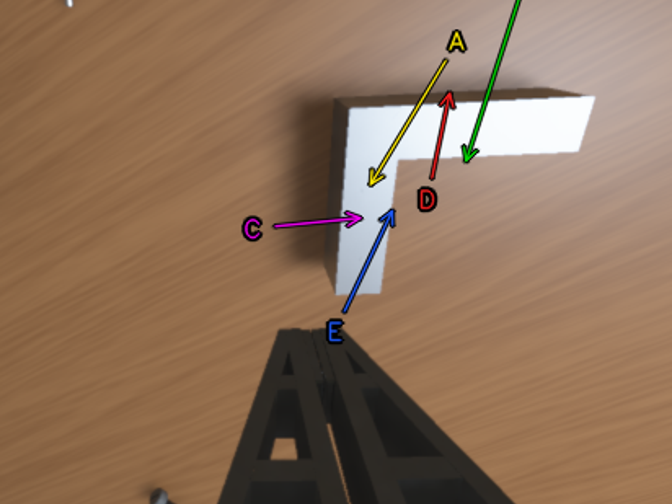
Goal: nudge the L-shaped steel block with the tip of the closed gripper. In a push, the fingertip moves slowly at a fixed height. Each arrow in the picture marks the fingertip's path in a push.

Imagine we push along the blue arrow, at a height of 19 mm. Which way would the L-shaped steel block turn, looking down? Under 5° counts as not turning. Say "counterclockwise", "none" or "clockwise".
none
